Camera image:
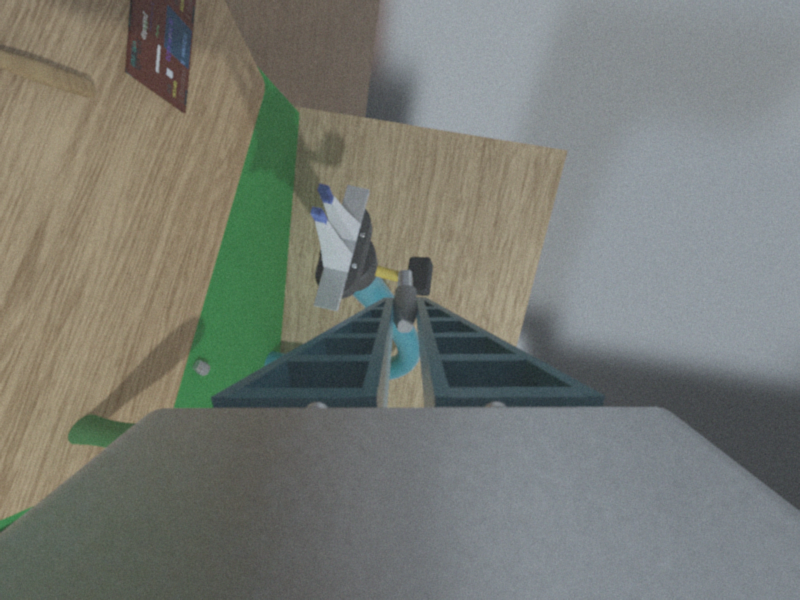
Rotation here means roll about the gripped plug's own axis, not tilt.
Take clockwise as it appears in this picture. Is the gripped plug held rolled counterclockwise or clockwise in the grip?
Clockwise
